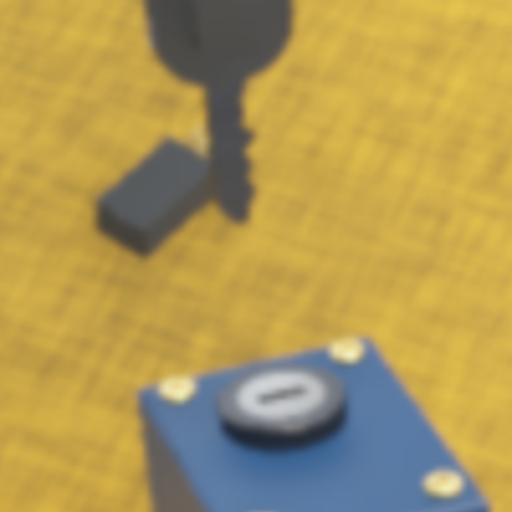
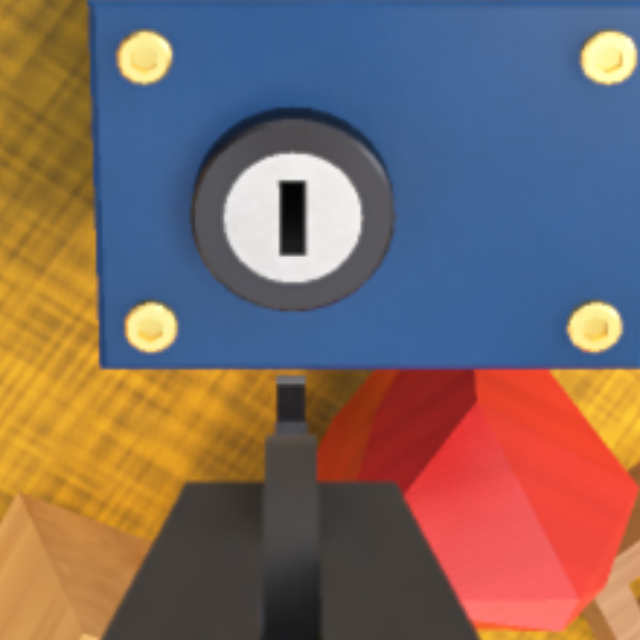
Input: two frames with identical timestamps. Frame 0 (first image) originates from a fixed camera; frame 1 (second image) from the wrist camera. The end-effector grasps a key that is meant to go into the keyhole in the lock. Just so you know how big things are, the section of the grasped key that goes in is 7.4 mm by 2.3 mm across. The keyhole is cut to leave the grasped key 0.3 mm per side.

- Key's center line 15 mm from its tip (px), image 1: (232, 127)
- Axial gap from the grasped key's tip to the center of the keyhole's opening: 30.4 mm
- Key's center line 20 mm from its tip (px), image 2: (290, 510)

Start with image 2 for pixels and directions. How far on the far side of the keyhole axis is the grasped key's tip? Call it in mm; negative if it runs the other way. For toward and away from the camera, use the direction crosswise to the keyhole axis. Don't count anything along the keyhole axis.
3.4
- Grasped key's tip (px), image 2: (290, 387)
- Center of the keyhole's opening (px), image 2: (292, 218)
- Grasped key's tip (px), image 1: (241, 220)
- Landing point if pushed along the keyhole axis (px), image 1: (260, 399)
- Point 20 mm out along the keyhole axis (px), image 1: (270, 279)
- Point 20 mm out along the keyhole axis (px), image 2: (293, 299)
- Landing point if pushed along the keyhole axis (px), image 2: (290, 250)
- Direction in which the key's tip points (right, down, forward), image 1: [0.06, 0.80, 0.60]
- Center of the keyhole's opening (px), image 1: (281, 395)
